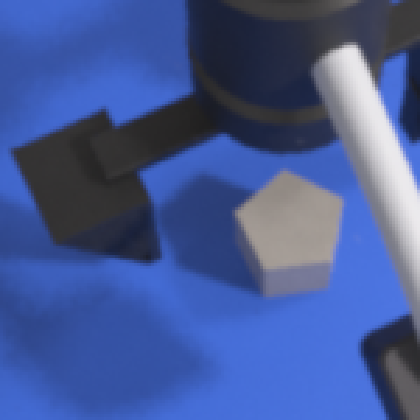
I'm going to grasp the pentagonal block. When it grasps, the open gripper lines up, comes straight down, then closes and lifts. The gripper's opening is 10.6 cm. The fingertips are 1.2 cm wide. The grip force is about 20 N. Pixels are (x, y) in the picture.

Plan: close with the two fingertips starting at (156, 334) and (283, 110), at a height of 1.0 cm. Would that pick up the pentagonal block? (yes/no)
no
